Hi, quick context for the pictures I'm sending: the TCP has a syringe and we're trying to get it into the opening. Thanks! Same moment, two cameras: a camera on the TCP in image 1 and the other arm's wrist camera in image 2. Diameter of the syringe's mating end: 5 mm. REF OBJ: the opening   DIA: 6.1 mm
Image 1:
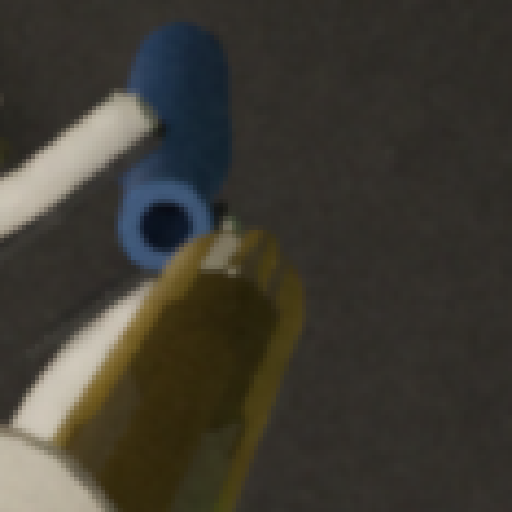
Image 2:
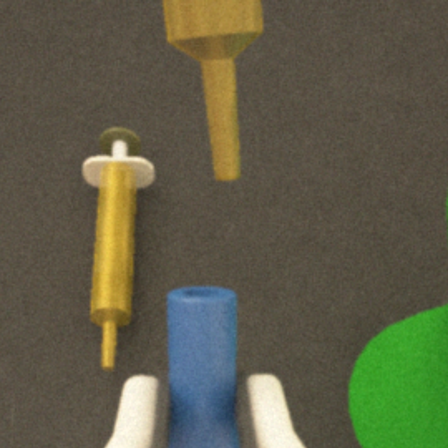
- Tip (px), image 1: (259, 247)
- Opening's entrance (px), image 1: (165, 226)
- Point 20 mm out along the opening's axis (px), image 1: (160, 277)
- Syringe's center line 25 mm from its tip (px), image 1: (222, 320)
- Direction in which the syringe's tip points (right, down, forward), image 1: [0.22, -0.42, 0.88]
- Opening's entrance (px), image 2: (201, 292)
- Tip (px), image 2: (228, 178)
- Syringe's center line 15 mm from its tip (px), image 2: (218, 75)
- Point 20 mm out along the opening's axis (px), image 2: (200, 156)
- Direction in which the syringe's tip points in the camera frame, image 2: [0.10, 0.90, 0.43]
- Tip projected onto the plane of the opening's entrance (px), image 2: (227, 282)
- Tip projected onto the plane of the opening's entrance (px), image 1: (256, 206)
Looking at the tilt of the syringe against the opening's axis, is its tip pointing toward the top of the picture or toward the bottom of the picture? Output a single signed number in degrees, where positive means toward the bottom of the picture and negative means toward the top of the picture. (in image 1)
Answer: 0
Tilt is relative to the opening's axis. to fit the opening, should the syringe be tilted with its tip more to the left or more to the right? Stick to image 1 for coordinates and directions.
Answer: left
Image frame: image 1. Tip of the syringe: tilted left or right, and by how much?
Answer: Right by 9°
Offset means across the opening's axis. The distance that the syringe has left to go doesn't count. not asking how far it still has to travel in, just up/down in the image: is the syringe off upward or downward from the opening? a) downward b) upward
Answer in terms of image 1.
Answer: b
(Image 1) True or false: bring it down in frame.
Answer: True
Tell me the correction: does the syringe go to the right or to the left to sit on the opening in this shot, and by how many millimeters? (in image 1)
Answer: To the left, 10.2 millimeters
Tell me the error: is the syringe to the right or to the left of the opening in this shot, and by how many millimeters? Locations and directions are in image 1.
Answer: To the right, 10.2 millimeters
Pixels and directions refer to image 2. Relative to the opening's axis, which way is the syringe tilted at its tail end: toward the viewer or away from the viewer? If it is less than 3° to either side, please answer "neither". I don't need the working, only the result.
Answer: Toward
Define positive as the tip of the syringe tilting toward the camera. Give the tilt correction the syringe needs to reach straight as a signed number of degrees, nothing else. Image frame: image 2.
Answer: 7
